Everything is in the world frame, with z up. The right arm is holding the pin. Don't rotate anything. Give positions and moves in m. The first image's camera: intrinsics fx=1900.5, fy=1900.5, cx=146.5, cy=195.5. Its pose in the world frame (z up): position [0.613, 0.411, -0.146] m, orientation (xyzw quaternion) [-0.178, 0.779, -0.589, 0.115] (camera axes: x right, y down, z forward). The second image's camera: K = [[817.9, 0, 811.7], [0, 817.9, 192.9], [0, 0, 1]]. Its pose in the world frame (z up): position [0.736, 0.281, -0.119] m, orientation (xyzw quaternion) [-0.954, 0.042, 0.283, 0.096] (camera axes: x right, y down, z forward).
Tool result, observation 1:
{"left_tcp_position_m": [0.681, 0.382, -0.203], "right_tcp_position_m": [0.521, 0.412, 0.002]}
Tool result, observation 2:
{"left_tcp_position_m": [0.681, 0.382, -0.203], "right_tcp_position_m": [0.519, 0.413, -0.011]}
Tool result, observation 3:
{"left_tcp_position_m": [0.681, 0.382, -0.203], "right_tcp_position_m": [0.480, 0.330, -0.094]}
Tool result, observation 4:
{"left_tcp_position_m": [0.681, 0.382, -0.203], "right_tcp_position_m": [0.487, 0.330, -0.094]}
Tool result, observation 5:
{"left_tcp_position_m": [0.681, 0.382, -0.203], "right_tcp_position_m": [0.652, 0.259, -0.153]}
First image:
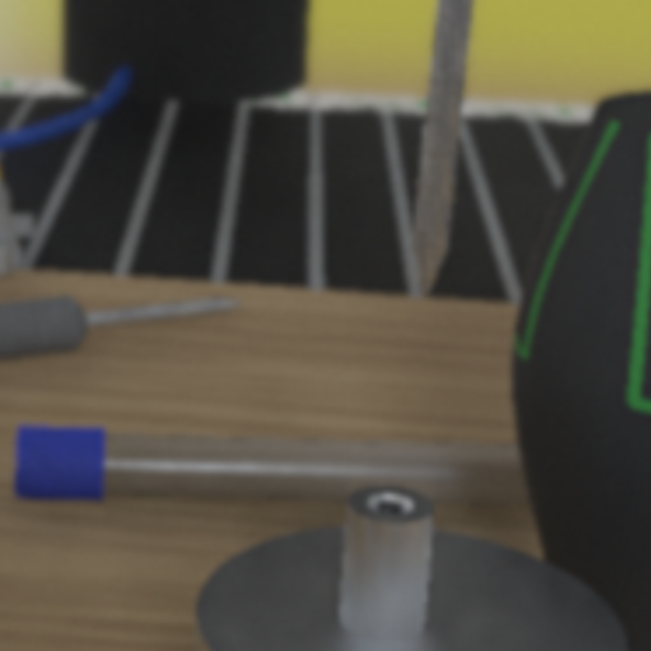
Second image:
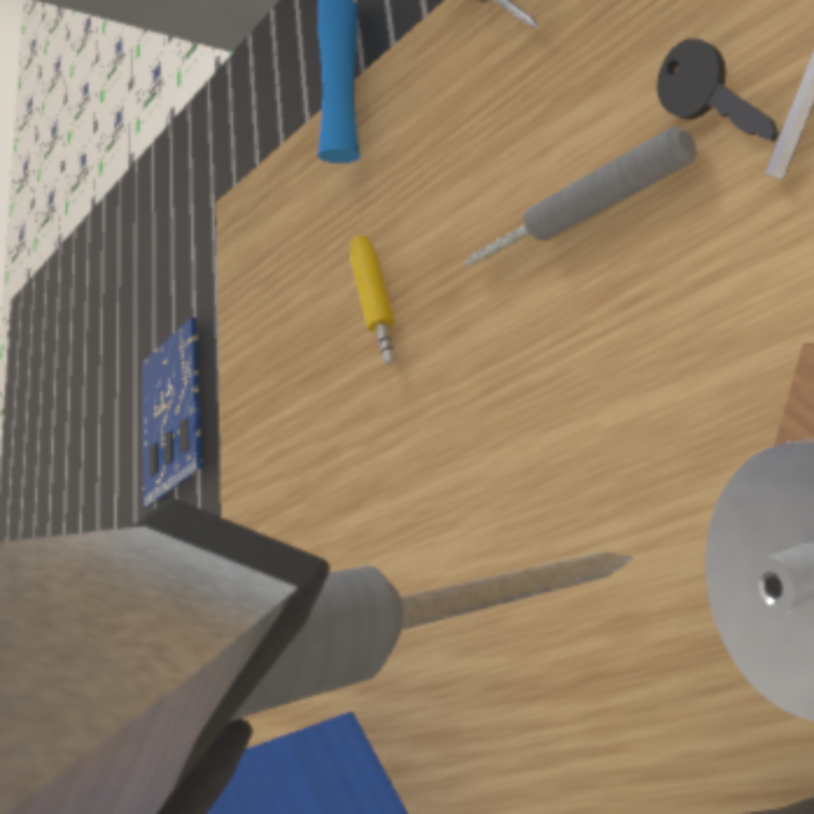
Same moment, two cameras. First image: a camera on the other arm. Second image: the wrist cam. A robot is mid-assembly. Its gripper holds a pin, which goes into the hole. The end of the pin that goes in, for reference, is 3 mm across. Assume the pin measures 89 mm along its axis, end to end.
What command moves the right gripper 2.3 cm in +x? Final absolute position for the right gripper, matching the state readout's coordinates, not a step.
[0.675, 0.259, -0.153]
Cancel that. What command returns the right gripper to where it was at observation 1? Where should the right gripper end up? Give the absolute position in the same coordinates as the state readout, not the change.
[0.521, 0.412, 0.002]
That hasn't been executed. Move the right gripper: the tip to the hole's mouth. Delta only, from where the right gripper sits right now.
[0.004, -0.008, -0.024]
